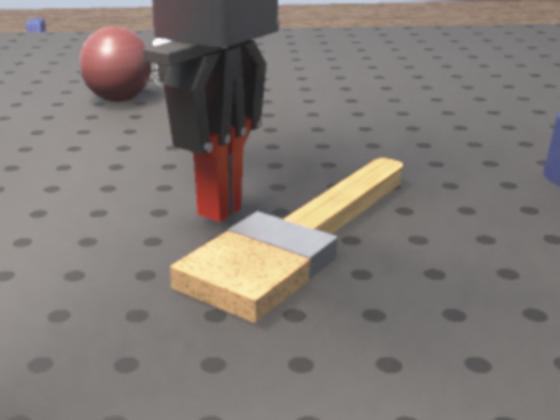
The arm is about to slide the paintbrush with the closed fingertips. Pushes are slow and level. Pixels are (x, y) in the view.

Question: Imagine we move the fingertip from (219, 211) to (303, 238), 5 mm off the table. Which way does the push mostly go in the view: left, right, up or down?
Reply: right

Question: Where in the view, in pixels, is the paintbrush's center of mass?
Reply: (296, 234)

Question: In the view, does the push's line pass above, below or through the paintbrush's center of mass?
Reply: Through it

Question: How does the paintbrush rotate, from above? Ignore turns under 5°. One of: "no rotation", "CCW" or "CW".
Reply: no rotation
